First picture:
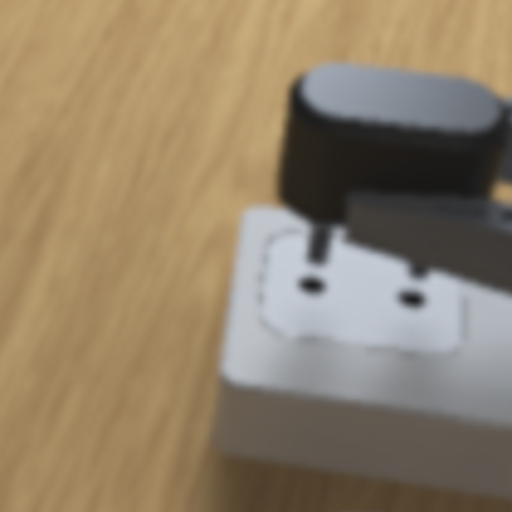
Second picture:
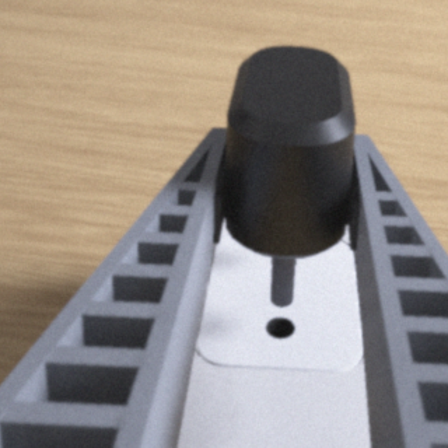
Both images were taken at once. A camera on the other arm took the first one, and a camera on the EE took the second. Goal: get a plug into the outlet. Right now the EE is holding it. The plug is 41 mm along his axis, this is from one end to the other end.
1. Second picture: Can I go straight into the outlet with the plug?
Yes. It's lined up and straight, so slide it straight in.

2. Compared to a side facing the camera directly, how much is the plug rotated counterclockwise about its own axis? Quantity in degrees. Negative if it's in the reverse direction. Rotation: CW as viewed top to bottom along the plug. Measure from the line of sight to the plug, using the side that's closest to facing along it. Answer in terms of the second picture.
+0.1

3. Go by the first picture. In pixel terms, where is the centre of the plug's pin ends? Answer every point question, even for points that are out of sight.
(366, 268)

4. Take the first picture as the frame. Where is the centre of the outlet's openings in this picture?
(361, 291)

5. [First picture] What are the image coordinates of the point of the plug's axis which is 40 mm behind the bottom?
(400, 98)

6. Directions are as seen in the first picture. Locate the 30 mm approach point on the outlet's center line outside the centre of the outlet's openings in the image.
(386, 170)

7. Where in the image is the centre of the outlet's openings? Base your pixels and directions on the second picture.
(282, 292)

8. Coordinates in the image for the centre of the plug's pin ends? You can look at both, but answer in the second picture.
(283, 267)

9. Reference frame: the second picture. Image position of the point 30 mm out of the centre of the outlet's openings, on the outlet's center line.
(288, 161)

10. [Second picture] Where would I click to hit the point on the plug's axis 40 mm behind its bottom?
(293, 82)

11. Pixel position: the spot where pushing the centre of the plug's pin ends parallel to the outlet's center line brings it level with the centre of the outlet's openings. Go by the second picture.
(282, 292)

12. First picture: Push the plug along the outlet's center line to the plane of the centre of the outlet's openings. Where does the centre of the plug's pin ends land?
(361, 292)

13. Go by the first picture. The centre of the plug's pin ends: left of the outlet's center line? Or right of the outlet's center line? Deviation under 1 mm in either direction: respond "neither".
neither
